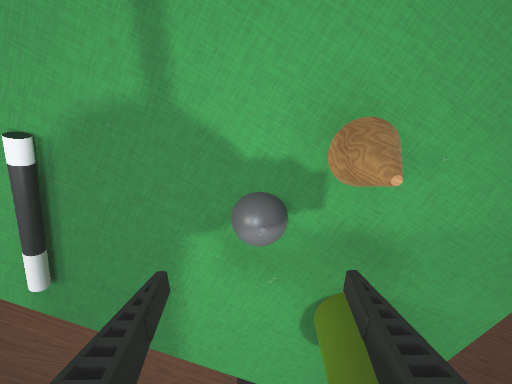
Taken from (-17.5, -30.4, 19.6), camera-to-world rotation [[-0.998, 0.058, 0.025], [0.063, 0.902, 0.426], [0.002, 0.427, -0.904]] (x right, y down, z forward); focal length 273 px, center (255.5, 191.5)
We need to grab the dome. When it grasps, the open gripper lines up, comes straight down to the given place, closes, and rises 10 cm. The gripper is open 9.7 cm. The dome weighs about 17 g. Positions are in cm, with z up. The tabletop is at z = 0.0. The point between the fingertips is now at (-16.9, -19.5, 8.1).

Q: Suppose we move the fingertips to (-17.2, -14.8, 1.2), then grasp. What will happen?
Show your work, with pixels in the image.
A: Open fingertips: (206, 264) and (319, 264)
Their height above the table: 1.2 cm
Way in: clear.
Between the pads: nothing. They close 1.2 cm to the side of it.
Answer: The fingers miss it, and close on air.
